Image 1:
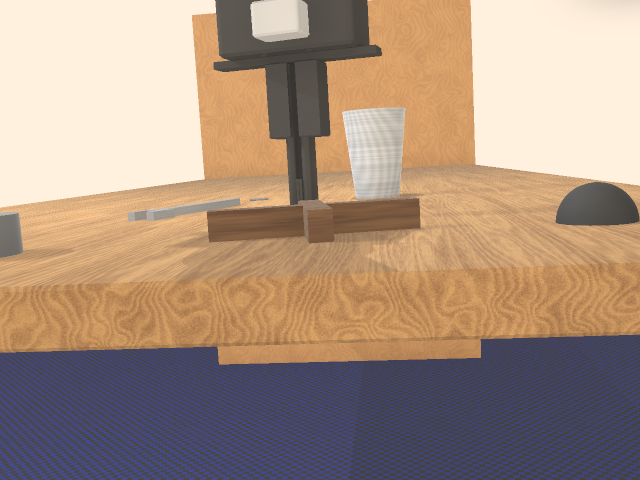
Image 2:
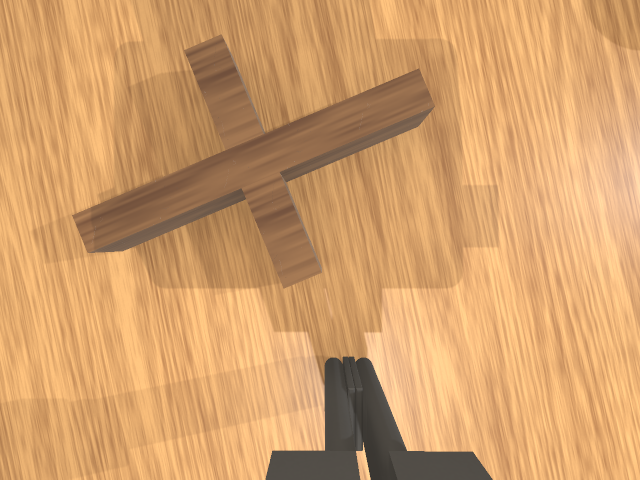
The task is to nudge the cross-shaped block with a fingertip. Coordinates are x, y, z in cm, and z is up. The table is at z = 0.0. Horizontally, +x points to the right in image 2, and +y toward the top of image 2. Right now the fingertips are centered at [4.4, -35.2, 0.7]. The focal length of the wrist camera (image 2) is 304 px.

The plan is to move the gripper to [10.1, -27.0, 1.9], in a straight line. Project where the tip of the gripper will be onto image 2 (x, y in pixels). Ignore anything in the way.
[510, 168]

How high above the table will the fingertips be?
1.9 cm

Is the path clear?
Yes.
